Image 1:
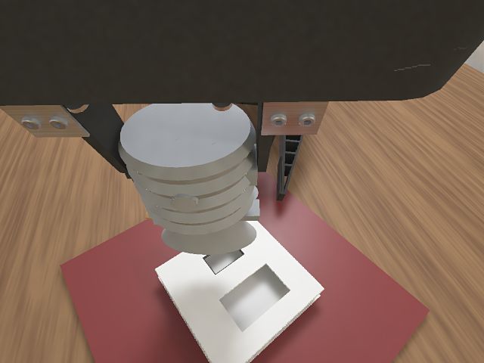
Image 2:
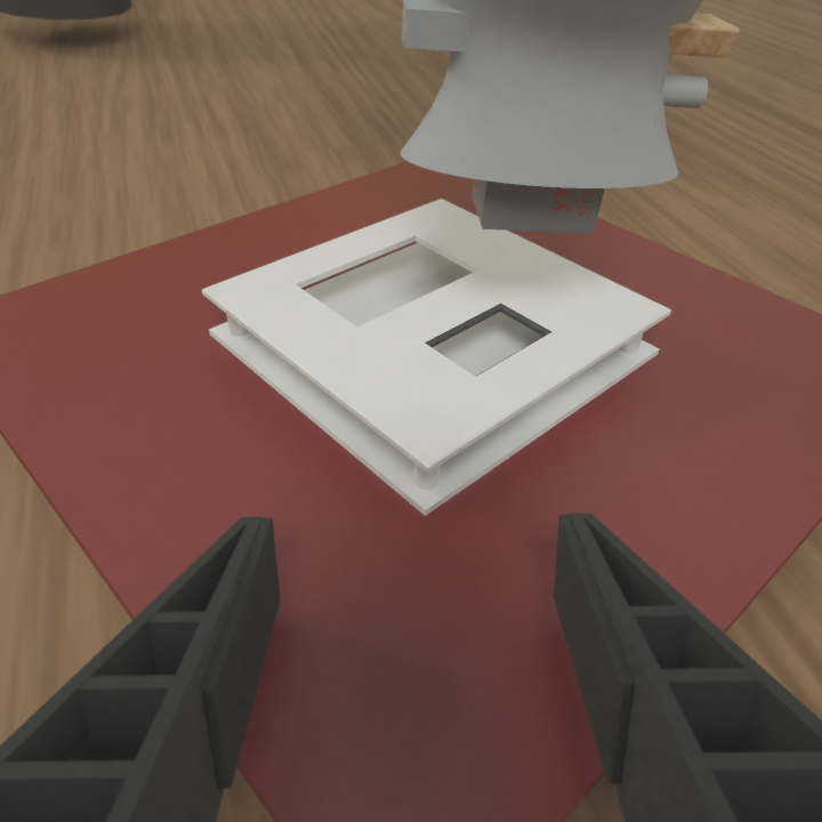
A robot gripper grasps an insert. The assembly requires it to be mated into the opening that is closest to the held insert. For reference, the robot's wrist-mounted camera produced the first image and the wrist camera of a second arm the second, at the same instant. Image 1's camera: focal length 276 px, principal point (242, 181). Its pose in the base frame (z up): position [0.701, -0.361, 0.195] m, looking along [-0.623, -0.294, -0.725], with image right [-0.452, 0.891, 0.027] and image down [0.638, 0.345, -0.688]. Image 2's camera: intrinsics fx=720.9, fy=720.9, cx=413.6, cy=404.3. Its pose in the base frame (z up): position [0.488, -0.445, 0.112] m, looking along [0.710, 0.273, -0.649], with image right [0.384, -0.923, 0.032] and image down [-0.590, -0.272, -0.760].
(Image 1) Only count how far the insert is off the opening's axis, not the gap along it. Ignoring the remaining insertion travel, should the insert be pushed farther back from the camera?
Yes.
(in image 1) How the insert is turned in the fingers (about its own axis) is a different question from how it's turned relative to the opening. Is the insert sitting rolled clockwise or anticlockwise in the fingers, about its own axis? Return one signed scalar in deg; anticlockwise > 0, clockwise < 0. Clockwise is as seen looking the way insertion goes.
0
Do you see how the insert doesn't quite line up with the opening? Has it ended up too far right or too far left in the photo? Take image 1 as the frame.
It's ended up too far left.
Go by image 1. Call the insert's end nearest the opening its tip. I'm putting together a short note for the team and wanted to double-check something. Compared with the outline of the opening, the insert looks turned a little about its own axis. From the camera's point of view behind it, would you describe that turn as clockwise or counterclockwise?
Clockwise
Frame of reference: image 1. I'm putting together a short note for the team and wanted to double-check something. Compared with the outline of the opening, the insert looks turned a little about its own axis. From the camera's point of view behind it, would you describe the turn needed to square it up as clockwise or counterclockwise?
Counterclockwise
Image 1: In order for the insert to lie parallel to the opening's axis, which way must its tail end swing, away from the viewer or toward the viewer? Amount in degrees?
away, 2°
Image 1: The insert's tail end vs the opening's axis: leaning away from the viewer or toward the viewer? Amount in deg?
toward, 2°
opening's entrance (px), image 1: (223, 255)
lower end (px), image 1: (211, 243)
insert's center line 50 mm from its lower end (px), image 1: (200, 193)
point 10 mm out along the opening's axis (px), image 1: (223, 248)
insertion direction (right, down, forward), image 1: [-0.03, 0.69, 0.72]
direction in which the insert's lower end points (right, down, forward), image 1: [0.02, 0.66, 0.75]
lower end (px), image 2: (530, 218)
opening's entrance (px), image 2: (489, 337)
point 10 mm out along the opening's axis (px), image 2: (493, 299)
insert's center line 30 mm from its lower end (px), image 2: (559, 64)
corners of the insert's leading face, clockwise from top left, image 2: (474, 202), (574, 207), (589, 234), (482, 229)
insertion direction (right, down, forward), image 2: [-0.03, 0.76, 0.65]
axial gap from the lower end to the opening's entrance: 26.1 mm
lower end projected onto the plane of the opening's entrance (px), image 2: (515, 321)
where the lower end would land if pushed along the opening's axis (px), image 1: (213, 263)
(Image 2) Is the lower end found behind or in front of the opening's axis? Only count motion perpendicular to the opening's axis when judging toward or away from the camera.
behind
